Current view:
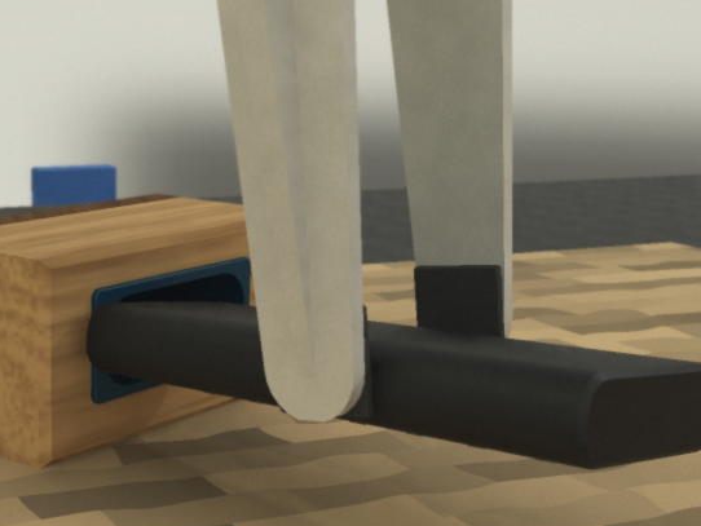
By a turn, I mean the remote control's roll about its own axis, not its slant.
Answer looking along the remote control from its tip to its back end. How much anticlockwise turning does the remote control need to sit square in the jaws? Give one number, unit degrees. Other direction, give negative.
-8
